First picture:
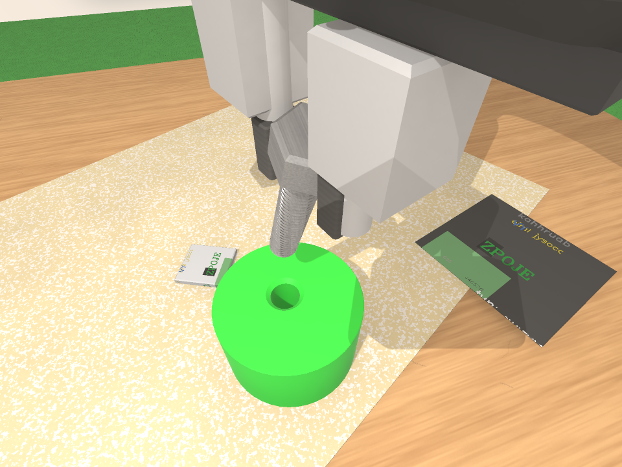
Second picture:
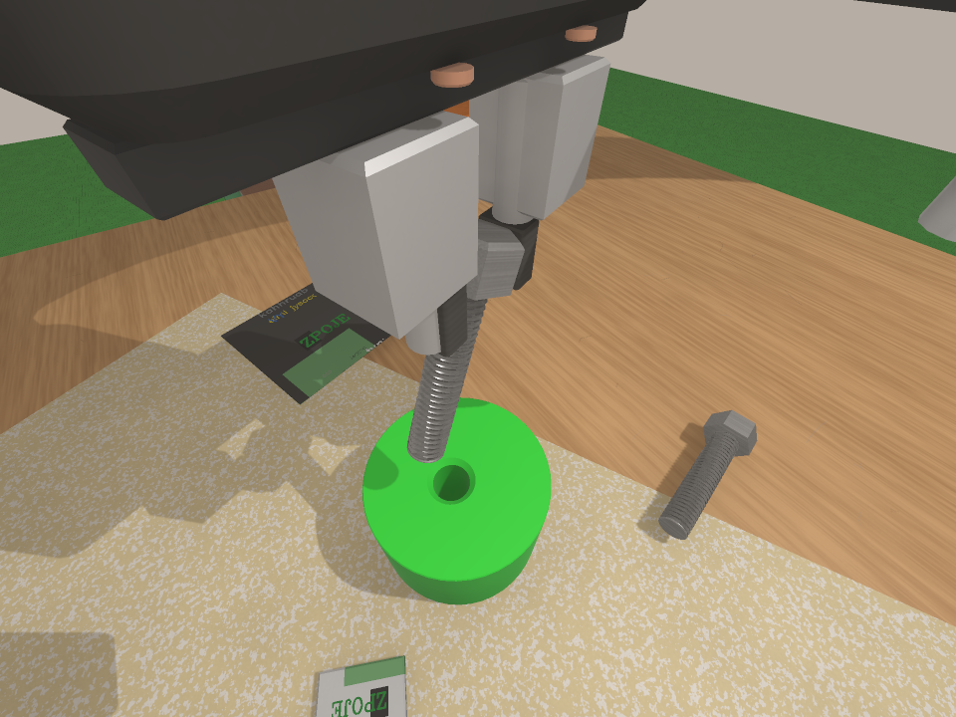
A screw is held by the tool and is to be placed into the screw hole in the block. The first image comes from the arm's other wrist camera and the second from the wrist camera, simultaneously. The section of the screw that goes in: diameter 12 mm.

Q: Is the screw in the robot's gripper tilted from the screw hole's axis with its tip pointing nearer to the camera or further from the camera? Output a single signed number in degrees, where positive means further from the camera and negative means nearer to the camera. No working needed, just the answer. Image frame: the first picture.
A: +19

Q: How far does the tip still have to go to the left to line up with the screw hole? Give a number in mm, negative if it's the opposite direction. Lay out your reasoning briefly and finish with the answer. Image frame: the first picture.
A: Tip at [283, 244], screw hole at [284, 293]
Gap along the axis ≈ 26.2 mm
Pushed straight in, it lands at [286, 280]
Its miss has a component of 2.9 px to the right
Scale that way ≈ 2.16 px/mm
Offset = 2.9 / 2.16 = 1.3 mm
So: +1.3

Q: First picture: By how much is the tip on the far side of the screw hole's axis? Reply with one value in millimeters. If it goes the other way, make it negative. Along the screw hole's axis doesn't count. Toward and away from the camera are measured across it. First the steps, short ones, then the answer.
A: The first picture: tip at [283, 244], screw hole at [284, 293]
The second picture: tip at [425, 448], screw hole at [451, 480]
Let g be the gap along the axis, d the offset away from the first picture's camera, and s the offset to the right in the first picture
s ≈ 1.4 mm
In the first picture it looks 19.8 mm out along the axis: 0.54 g + 0.84 d - 0.01 s = 19.8
In the second picture it looks -6.9 mm across the axis (right is positive): -0.96 d - 0.28 s = -6.9
Solving: g = 26.1 mm, d = 6.8 mm
So: +6.8

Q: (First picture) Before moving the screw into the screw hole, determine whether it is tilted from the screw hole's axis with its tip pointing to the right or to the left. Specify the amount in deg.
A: 8° left
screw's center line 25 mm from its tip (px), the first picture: [291, 217]
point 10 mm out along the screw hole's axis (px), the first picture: [283, 280]
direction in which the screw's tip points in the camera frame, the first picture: [-0.19, 0.41, 0.89]
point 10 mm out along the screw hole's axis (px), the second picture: [450, 467]
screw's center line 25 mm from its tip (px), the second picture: [441, 385]
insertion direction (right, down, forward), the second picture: [0.00, 0.67, 0.74]
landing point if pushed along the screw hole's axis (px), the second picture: [432, 484]

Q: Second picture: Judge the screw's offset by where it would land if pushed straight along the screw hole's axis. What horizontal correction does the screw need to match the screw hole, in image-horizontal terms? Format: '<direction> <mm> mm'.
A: right 6.9 mm

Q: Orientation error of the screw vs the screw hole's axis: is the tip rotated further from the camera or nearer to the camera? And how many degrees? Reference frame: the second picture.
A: 13° nearer

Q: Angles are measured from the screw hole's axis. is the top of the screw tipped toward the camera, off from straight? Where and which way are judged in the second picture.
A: no
